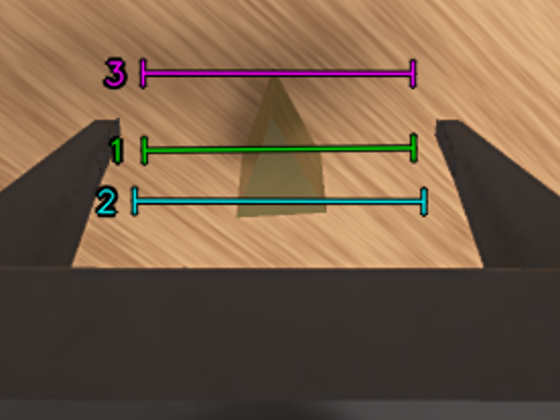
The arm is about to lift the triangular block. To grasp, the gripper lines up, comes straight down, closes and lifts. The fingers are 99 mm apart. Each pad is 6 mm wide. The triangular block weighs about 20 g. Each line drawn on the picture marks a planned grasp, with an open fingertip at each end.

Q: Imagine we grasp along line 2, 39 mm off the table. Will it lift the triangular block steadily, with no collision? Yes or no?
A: No
